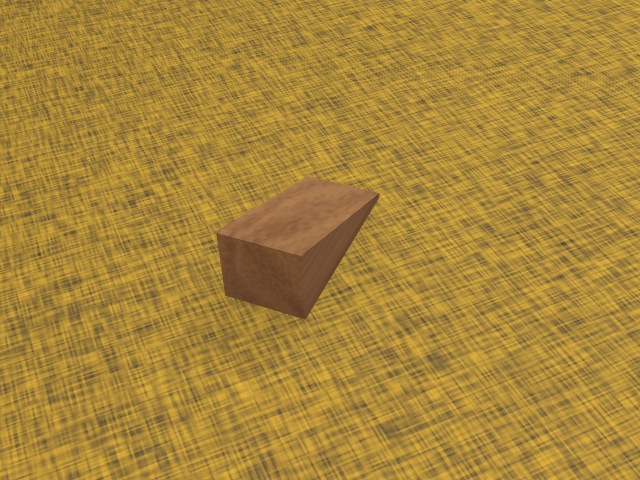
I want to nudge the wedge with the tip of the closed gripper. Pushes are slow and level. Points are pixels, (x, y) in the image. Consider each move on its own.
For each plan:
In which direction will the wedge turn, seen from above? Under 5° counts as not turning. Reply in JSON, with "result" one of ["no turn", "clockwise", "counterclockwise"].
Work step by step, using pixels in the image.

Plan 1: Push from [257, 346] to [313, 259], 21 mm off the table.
Center of mass: [294, 240]
Looking along the push, its line passes 17 mm right of the center of mass.
Pushing on the right turns it counterclockwise.
Answer: {"result": "counterclockwise"}

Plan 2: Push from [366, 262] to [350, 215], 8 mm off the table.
Center of mass: [294, 240]
Looking along the push, its line passes 30 mm right of the center of mass.
Pushing on the right turns it counterclockwise.
Answer: {"result": "counterclockwise"}

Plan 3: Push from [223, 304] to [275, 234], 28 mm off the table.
Center of mass: [294, 240]
Looking along the push, its line passes 1 mm left of the center of mass.
That leaves almost no lever to turn it.
Answer: {"result": "no turn"}
